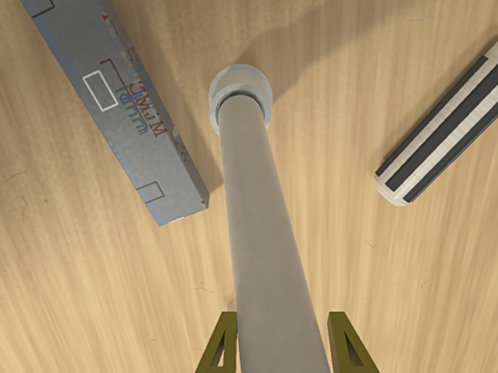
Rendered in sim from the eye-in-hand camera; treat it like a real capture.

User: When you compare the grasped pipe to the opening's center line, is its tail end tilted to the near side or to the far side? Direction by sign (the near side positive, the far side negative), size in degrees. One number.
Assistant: -9
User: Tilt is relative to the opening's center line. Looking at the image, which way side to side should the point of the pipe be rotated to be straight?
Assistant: Right
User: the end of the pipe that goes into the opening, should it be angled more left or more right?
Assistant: right
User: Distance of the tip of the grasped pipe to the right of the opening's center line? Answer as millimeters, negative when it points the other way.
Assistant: 0
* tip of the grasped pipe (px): [240, 116]
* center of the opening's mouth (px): [240, 115]
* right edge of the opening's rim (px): [262, 115]
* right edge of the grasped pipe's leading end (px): [261, 116]
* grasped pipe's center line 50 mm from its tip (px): [253, 192]
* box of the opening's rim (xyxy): [217, 92, 262, 136]
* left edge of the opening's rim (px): [217, 114]
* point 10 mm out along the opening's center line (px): [240, 123]
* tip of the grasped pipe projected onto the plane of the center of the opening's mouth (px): [240, 115]
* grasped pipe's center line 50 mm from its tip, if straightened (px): [238, 168]
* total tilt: 10°
